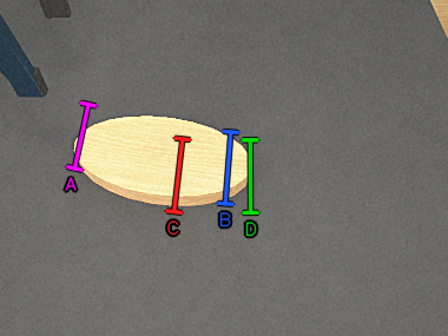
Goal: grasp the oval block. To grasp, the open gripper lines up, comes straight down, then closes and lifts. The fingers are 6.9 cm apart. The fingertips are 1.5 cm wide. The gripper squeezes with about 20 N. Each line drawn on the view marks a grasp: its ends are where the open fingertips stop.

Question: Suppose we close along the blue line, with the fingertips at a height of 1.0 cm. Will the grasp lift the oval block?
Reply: Yes.
